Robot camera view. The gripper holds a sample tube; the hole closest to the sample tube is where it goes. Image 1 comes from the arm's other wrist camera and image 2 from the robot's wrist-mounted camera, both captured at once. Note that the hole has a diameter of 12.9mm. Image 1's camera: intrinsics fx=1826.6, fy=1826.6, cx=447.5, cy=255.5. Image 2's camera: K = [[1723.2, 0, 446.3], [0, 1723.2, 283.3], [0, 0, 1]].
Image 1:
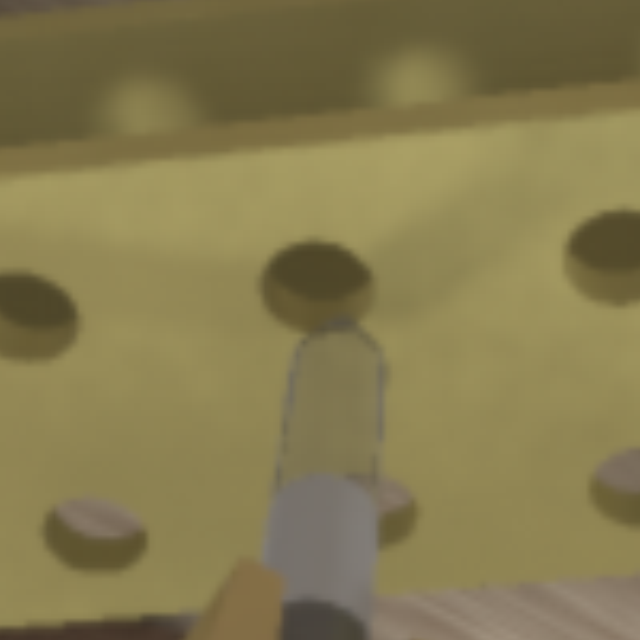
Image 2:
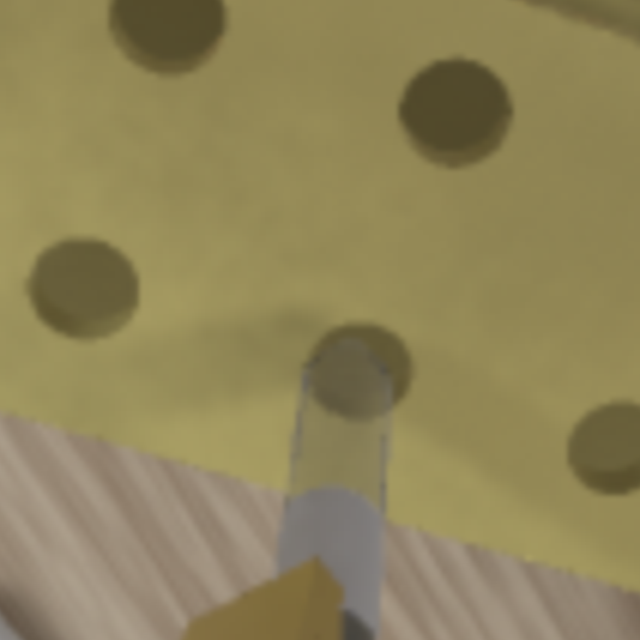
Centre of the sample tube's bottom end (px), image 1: (343, 325)
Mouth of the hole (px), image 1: (317, 288)
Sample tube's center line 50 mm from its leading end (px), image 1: (313, 610)
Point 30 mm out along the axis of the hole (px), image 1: (294, 468)
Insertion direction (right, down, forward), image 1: [0.02, -0.57, 0.82]
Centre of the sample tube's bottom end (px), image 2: (350, 346)
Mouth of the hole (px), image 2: (359, 371)
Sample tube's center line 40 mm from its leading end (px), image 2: (330, 549)
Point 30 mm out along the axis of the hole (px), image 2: (366, 490)
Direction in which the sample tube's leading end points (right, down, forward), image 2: [0.00, -0.46, 0.89]
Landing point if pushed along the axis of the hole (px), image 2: (350, 338)
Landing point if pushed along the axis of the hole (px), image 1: (344, 313)
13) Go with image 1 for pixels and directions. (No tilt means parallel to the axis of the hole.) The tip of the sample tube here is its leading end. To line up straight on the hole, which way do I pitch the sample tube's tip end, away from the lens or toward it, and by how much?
Toward the lens, 7°
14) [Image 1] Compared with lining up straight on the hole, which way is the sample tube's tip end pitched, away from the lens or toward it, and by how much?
Away from the lens, 7°
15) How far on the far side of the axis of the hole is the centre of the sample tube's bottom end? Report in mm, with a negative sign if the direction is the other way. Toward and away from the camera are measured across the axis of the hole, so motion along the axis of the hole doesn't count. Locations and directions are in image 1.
+3
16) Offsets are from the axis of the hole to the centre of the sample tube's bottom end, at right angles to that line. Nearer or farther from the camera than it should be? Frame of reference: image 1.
farther
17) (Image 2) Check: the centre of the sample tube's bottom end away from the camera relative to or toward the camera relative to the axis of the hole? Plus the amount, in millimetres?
Toward, 4 mm
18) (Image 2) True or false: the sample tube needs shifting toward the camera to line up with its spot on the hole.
False
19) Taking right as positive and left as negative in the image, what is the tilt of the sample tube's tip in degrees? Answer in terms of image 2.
4°
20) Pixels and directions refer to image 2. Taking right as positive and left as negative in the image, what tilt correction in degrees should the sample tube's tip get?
-4°
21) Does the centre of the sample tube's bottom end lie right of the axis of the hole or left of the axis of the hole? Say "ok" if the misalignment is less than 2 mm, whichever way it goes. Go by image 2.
ok
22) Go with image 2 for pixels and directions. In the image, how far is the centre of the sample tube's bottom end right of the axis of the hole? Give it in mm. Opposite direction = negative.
-1
